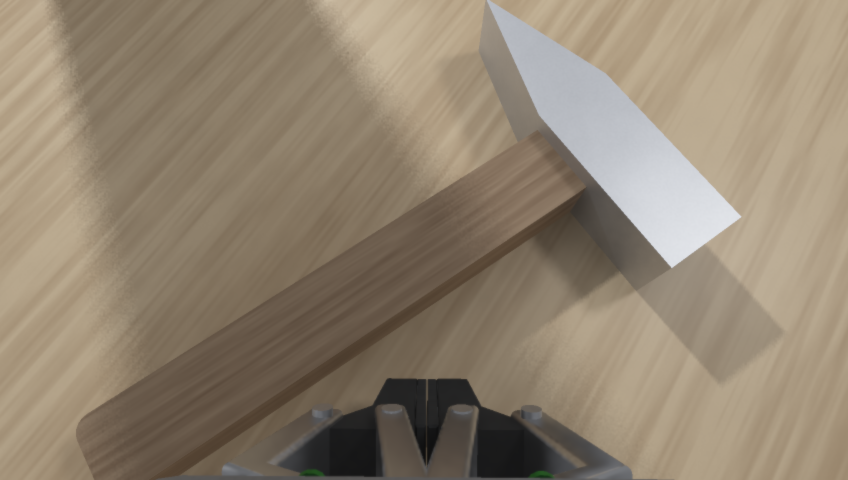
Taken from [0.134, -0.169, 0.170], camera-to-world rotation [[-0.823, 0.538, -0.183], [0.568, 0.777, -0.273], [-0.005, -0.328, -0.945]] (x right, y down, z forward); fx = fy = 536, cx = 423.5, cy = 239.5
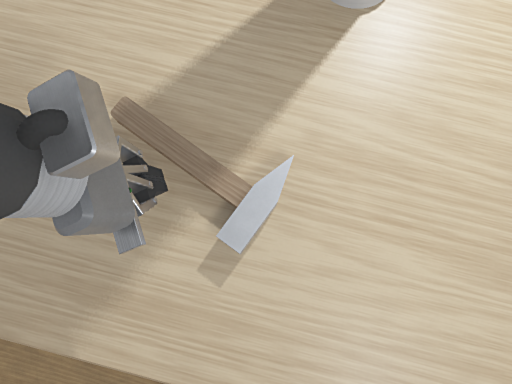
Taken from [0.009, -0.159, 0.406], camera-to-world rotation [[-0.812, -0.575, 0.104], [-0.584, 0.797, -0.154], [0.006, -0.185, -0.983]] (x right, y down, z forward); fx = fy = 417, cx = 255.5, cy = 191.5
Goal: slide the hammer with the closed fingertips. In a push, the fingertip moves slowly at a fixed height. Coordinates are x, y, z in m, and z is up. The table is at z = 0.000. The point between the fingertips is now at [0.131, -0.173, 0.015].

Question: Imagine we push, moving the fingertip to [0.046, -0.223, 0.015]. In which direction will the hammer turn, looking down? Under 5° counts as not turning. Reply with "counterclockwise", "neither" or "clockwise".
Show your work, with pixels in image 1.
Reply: The push goes from [426, 407] to [551, 123].
In image 1, it goes mostly up.
The center of mass is at [575, 167].
The push's line passes left of the center of mass.
Pushing up, left of the center of mass, turns it clockwise.
Answer: clockwise

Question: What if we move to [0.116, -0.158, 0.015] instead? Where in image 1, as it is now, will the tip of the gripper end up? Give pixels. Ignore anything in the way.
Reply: [502, 420]

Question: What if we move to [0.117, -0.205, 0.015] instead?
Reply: [404, 285]

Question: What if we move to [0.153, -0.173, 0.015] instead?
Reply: [359, 455]

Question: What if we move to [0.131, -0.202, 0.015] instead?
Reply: [370, 322]
